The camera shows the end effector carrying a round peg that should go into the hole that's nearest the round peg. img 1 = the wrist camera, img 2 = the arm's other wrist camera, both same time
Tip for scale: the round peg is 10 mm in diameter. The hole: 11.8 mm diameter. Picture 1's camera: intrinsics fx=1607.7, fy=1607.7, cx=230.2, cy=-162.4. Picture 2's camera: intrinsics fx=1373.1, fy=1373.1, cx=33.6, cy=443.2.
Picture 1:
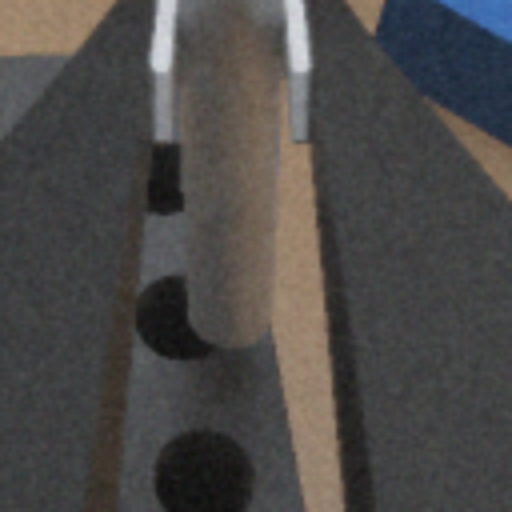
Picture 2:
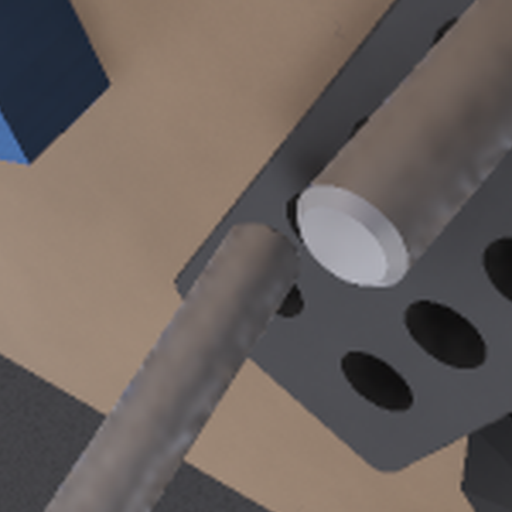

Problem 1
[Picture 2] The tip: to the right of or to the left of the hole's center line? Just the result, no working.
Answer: left
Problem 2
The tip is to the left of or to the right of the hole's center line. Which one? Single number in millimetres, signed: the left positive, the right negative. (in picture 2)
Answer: +4
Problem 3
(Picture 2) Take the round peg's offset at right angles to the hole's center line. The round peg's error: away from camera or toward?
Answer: Toward the camera.
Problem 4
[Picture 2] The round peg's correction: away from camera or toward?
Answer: Away from the camera.
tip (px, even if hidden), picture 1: [230, 312]
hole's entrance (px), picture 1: [181, 316]
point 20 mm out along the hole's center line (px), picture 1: [200, 227]
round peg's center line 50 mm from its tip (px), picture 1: [230, 58]
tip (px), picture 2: [269, 245]
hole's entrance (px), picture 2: [324, 229]
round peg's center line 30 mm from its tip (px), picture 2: [144, 438]
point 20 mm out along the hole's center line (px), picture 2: [230, 335]
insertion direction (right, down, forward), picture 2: [0.64, -0.70, 0.31]
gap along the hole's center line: 10 mm
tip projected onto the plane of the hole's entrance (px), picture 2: [318, 190]
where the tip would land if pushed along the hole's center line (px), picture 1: [219, 356]
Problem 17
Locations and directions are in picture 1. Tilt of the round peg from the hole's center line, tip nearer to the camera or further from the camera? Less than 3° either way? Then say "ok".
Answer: further
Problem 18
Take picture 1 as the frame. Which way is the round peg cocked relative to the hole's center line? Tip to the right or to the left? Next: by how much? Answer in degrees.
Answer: right, 7°
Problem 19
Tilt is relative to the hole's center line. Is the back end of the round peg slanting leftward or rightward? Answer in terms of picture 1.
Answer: It slants leftward.
